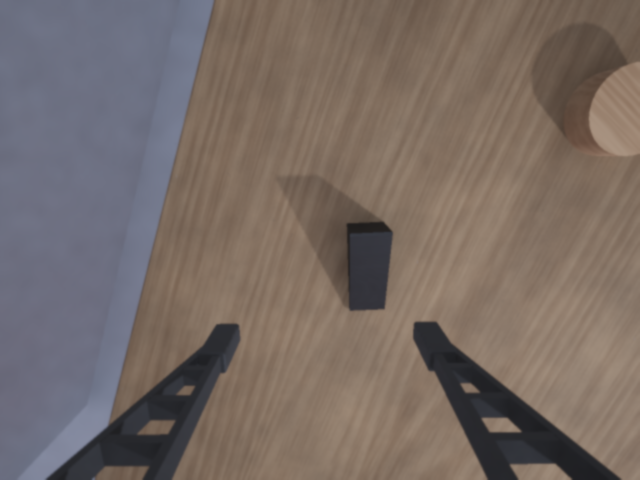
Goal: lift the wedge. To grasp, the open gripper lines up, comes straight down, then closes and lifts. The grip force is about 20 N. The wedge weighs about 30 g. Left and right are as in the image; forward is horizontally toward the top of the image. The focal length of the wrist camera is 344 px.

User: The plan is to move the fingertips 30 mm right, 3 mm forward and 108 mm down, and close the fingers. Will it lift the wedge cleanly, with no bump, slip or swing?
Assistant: Yes
